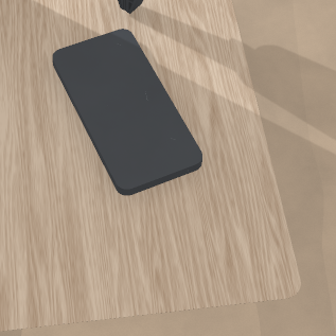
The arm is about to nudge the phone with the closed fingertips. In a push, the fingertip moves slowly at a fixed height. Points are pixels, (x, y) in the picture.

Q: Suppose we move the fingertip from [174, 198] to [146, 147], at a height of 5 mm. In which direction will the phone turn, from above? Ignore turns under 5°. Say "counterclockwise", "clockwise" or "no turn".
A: no turn
